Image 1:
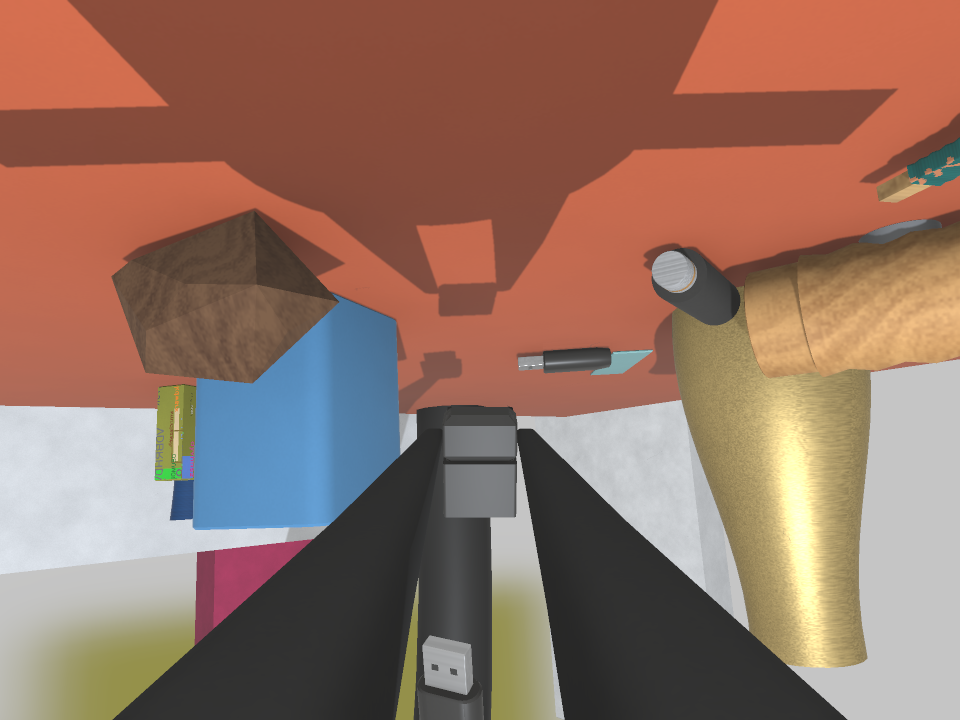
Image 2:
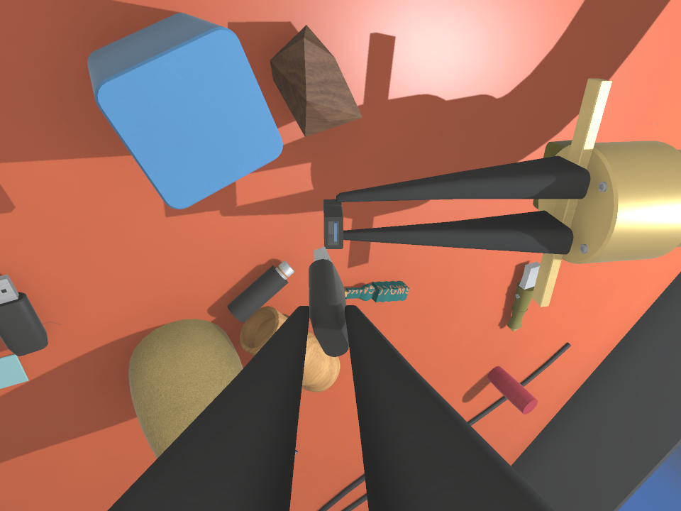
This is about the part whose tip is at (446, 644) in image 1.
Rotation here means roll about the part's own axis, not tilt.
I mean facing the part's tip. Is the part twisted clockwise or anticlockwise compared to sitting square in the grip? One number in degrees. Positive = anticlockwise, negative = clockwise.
-21.1
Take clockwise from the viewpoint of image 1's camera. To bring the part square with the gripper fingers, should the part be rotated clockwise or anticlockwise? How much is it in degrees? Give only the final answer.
21.1 degrees anticlockwise
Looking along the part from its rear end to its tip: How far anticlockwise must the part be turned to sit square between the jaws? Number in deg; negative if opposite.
-21.1
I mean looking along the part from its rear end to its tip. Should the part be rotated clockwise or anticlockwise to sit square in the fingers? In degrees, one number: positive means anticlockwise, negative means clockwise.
-21.1
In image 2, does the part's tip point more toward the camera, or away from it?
away
